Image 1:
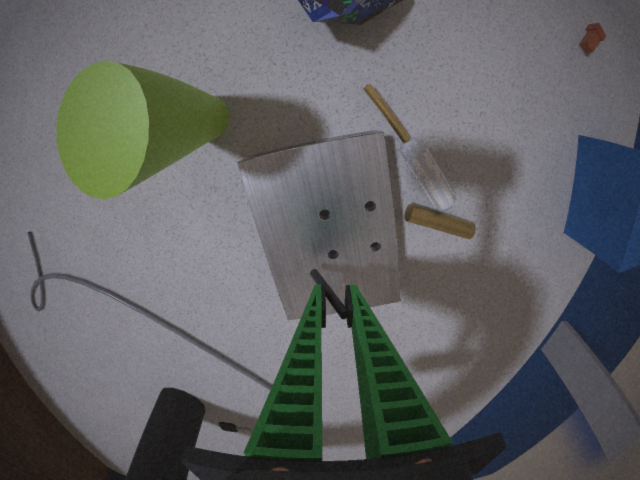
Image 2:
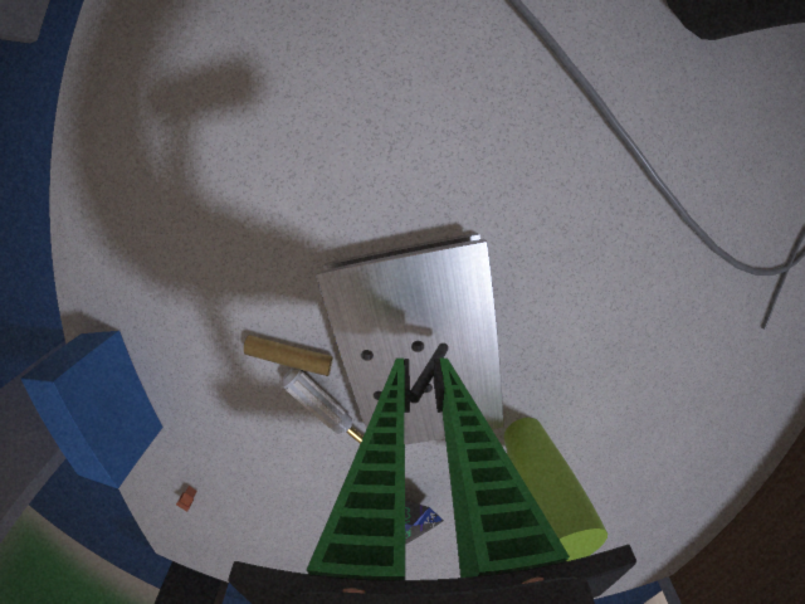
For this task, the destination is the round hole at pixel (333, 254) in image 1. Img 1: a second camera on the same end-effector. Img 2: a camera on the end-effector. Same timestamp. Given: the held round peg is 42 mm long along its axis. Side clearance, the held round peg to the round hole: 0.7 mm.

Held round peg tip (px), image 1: (314, 272)
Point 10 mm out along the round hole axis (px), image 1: (333, 263)
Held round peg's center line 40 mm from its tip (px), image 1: (343, 313)
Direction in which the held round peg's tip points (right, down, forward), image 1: [-0.37, -0.39, 0.84]
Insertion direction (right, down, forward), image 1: [0.00, -0.43, 0.90]
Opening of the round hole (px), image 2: (417, 346)
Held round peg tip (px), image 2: (443, 347)
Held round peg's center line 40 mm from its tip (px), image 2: (414, 395)
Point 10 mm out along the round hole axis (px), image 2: (418, 356)
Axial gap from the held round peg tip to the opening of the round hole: 12 mm
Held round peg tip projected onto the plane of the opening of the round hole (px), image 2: (441, 336)
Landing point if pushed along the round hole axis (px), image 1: (314, 263)
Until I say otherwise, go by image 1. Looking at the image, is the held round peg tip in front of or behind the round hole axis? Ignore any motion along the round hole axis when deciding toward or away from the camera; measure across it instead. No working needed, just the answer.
Behind
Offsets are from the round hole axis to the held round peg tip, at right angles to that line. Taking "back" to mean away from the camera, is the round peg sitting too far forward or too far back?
too far back
